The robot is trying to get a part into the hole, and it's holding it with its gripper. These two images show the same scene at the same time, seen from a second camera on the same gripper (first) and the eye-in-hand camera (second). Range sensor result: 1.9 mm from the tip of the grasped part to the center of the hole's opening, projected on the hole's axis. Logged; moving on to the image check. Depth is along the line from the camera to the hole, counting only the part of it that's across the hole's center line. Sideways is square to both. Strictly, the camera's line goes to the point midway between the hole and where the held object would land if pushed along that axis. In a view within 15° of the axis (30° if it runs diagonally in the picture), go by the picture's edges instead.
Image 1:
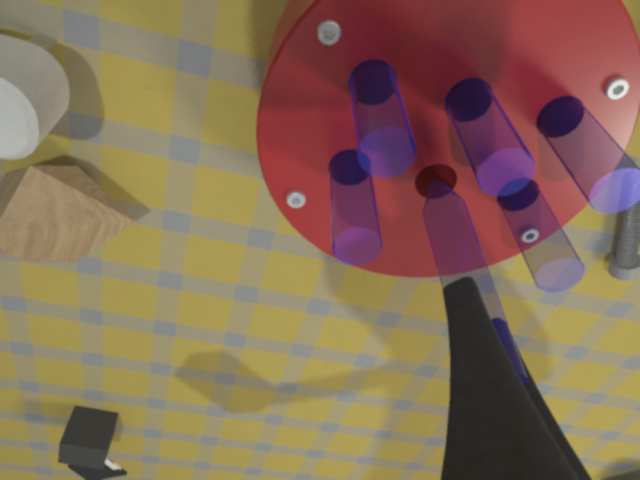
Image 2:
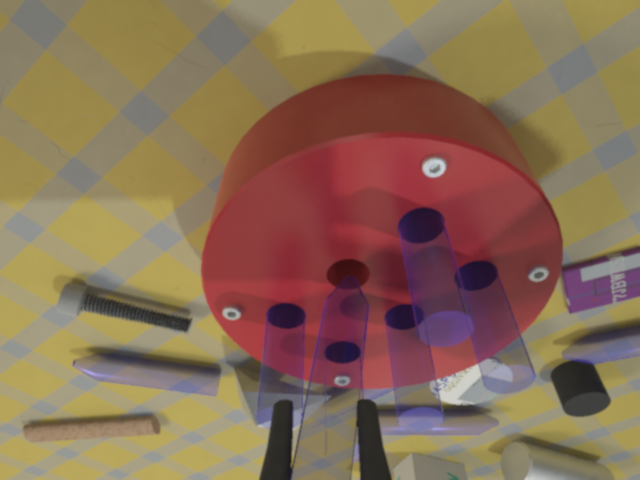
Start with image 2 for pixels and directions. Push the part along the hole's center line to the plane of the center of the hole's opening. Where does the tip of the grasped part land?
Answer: [350, 274]
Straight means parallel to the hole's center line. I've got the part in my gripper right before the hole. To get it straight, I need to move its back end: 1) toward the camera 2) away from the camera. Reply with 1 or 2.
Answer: 2
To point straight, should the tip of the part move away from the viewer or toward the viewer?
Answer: toward
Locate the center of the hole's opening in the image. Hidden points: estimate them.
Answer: [348, 274]
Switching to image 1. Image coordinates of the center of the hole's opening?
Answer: [435, 181]
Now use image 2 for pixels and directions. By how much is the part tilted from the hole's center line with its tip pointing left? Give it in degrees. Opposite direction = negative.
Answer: -8
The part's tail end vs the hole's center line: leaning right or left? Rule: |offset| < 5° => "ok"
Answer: Left
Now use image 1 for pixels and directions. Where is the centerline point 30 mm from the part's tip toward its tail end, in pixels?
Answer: [459, 259]
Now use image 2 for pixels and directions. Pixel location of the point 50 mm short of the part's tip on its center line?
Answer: [327, 430]
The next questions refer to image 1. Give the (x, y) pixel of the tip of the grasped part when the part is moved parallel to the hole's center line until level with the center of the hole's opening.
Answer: [434, 180]
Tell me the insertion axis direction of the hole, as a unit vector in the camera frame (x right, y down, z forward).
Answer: [0.00, -0.65, 0.76]
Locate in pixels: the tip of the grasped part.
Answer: [435, 183]
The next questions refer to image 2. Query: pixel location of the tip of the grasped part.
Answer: [350, 279]
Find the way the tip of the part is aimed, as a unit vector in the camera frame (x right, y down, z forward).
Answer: [0.15, -0.62, 0.77]
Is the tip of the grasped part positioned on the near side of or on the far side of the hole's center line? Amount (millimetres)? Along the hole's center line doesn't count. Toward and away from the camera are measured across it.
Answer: 0 mm
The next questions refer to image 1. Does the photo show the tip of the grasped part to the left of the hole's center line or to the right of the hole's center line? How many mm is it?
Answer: 0 mm
